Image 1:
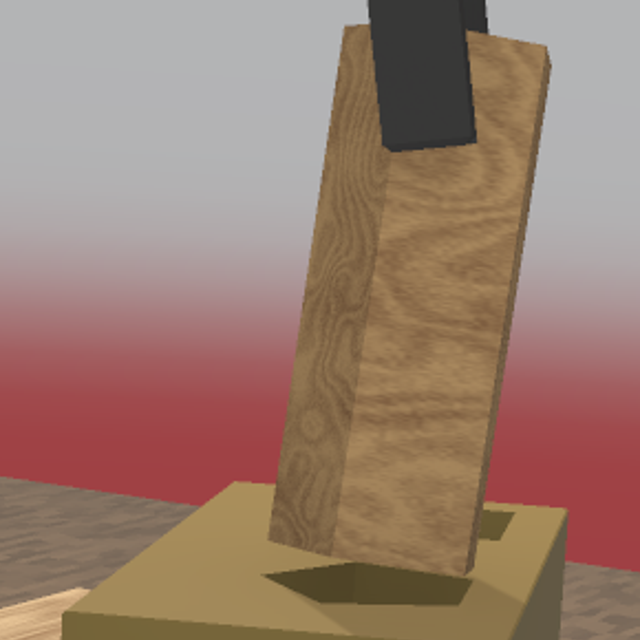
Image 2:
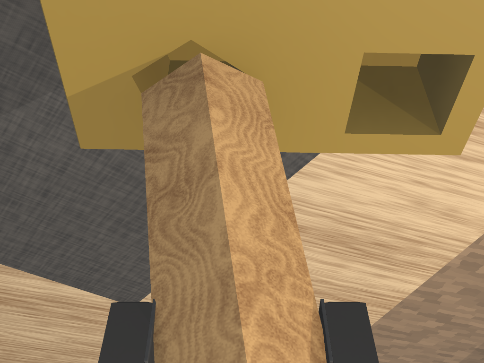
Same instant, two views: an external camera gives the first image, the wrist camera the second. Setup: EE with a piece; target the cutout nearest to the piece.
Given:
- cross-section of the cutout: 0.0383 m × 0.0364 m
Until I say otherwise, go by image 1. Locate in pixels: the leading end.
[378, 558]
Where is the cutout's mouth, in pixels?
[373, 584]
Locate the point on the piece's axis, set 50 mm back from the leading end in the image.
[422, 274]
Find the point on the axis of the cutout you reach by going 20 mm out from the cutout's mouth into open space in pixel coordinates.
[380, 471]
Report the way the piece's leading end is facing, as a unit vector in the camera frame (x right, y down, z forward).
[-0.15, 0.99, 0.07]
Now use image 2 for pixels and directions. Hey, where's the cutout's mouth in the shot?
[193, 92]
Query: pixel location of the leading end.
[203, 101]
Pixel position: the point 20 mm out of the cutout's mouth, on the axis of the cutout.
[189, 136]
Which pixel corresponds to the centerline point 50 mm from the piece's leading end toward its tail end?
[222, 236]
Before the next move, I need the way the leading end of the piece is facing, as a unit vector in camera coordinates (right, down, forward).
[-0.14, -0.80, 0.59]
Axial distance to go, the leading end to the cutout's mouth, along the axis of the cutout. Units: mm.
4.1 mm
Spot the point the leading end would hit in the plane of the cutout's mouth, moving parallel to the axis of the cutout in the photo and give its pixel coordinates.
[204, 93]
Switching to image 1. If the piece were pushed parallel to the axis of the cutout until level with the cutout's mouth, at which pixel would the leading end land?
[377, 581]
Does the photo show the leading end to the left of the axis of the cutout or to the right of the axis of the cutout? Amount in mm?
Right, 0.6 mm
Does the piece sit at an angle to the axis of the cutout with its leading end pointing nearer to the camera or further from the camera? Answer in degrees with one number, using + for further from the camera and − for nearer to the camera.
-7
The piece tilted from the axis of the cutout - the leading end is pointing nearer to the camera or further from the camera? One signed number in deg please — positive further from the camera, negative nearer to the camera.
-7
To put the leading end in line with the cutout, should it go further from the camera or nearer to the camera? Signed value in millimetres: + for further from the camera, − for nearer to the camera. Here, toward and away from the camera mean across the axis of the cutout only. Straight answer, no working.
-3.4
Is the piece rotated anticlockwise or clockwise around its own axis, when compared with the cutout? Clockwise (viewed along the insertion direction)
Anticlockwise
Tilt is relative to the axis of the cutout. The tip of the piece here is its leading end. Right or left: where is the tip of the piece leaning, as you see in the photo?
left
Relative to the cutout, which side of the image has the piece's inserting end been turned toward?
Left
